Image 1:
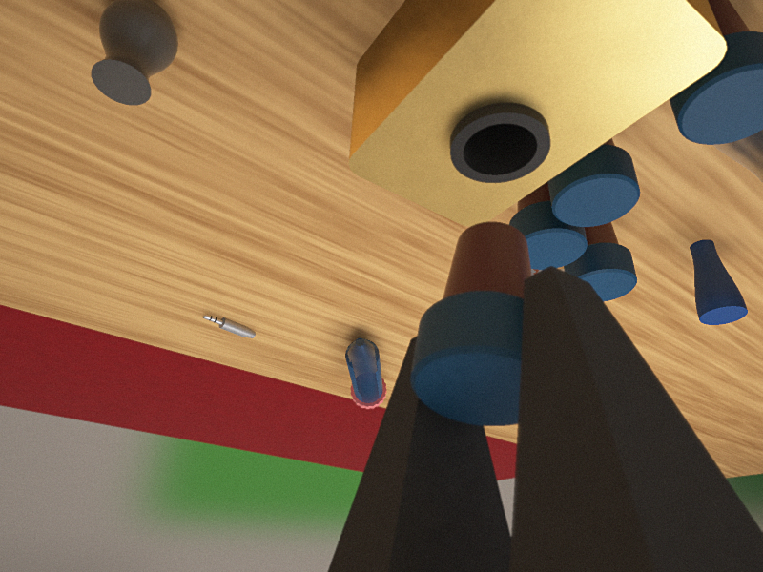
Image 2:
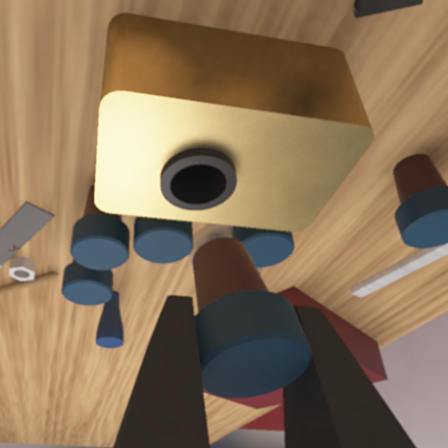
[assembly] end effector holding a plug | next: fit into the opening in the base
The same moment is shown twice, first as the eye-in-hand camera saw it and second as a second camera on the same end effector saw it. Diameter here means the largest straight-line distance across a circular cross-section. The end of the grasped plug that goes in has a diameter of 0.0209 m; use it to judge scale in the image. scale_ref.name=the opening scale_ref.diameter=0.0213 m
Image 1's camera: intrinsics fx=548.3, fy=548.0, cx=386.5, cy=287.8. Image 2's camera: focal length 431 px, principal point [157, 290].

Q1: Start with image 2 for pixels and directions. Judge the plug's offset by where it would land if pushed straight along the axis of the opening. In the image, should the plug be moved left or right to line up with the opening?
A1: Left
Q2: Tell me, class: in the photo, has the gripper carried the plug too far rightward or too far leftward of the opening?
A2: It has carried it too far rightward.
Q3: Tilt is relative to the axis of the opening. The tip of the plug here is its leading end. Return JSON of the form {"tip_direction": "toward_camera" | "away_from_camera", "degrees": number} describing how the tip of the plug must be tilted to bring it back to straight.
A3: {"tip_direction": "toward_camera", "degrees": 11}
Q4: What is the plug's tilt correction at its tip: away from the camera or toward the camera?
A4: The tip needs 11° toward the camera.
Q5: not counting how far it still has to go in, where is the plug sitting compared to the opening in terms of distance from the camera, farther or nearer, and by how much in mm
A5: nearer, 8 mm
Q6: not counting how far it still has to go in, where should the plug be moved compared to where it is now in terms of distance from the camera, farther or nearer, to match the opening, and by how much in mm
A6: farther, 8 mm
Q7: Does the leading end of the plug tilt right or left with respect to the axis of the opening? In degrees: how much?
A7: 8° left
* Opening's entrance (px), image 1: [499, 150]
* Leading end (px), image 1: [491, 247]
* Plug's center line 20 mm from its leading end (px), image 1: [487, 310]
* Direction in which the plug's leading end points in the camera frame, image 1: [0.17, -0.75, 0.64]
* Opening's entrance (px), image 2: [198, 185]
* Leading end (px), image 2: [219, 258]
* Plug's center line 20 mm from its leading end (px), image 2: [234, 307]
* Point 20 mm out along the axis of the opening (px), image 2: [201, 227]
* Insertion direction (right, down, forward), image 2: [0.00, -0.87, 0.50]
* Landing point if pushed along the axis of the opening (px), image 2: [211, 168]
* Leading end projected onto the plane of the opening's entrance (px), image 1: [482, 131]
